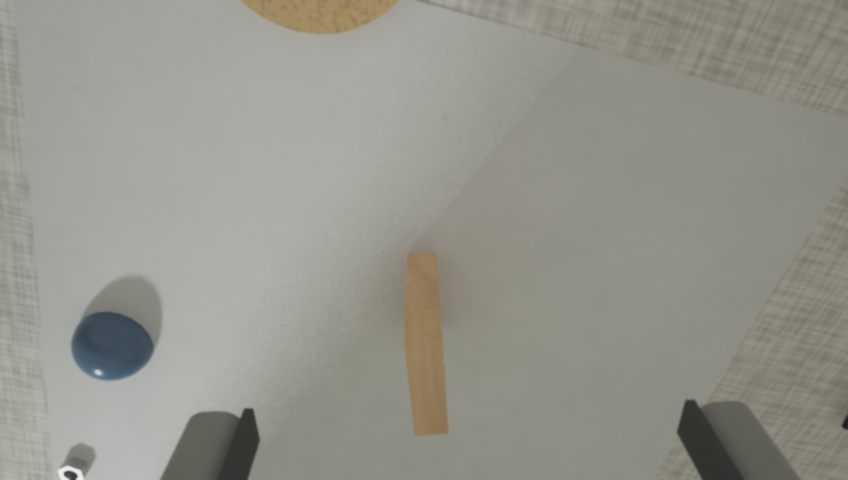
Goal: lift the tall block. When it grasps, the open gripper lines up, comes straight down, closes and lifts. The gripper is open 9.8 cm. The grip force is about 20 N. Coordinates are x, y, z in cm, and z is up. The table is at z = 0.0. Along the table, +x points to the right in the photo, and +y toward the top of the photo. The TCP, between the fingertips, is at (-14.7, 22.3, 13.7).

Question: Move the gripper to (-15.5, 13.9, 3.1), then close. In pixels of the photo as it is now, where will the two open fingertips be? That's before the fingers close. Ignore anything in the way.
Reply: (323, 385) and (531, 381)

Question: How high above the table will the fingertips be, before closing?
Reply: 3.1 cm

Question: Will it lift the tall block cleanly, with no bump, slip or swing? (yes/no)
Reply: no

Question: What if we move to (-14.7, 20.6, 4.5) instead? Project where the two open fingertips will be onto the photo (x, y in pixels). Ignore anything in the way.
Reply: (323, 277) and (572, 272)

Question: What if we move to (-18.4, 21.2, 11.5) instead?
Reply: (148, 391) and (503, 384)

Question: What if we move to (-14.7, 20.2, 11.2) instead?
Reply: (290, 411) and (627, 405)

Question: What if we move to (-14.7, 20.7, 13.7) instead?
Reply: (266, 471) and (665, 463)

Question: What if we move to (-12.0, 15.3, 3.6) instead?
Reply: (396, 367) and (612, 362)
